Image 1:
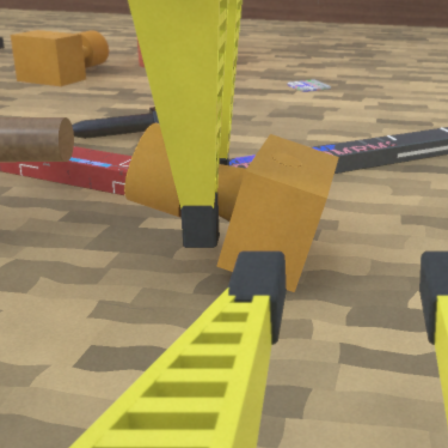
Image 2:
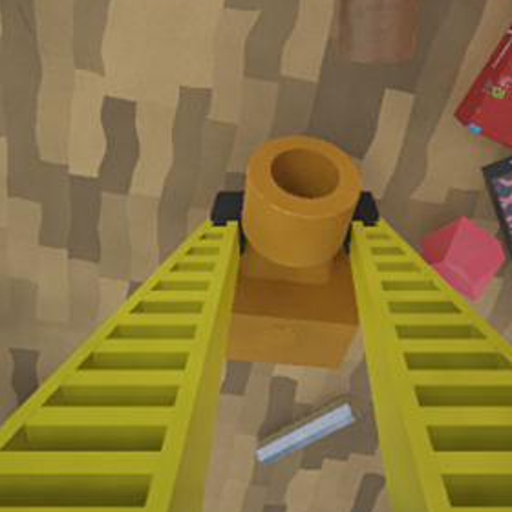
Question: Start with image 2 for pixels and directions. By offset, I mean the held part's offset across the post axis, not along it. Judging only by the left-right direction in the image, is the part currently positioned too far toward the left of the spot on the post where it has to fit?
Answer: Yes
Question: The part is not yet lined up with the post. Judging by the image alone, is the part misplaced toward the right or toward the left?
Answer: Toward the left
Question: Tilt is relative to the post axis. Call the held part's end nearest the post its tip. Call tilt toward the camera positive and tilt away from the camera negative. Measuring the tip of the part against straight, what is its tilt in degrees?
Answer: +16°
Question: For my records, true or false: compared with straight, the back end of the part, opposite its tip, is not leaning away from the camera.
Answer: False
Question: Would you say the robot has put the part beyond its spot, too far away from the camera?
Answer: Yes
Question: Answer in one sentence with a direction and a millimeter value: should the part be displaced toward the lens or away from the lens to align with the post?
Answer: It should be displaced 1.6 mm toward the lens.
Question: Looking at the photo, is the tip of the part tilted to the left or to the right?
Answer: To the right.
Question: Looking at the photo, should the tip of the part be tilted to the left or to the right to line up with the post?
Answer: To the left.
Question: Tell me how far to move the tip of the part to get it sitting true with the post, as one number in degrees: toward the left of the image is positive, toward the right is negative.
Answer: 10°
